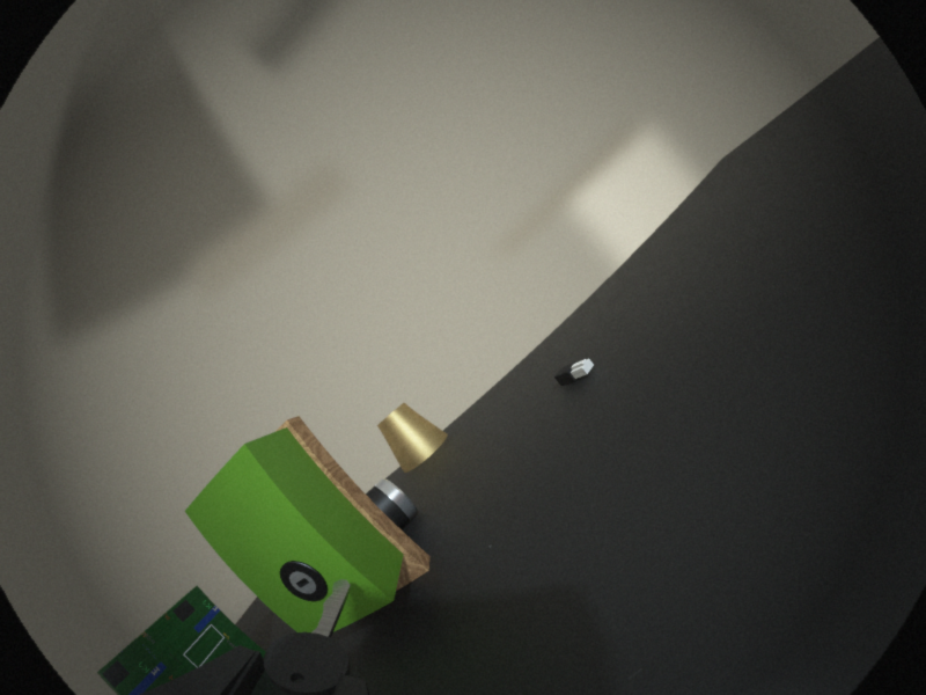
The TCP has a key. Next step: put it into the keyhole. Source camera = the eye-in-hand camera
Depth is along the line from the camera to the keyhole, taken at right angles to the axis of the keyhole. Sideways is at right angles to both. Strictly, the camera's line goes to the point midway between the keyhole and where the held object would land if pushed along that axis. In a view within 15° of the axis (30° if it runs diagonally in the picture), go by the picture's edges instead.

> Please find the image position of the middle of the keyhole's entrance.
(302, 582)
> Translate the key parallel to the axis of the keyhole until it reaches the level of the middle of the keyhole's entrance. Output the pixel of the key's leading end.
(347, 574)
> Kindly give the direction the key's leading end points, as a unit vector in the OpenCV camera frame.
[-0.05, 0.05, 1.00]
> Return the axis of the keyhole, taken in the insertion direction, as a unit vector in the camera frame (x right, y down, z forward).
[-0.05, 0.05, 1.00]
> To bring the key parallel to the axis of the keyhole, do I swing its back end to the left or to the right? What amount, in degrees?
0°
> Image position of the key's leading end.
(344, 581)
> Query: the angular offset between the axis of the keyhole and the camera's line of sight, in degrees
46°
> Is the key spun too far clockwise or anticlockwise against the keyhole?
clockwise
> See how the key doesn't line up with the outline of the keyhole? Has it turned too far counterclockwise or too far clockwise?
clockwise
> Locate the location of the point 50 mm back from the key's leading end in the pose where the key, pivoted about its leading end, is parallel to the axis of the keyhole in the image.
(302, 673)
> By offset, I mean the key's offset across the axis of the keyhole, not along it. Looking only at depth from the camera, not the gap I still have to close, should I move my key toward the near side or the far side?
Toward the far side.
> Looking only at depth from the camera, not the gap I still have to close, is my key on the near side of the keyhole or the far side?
It's on the near side.
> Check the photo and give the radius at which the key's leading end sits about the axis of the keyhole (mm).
24.6 mm
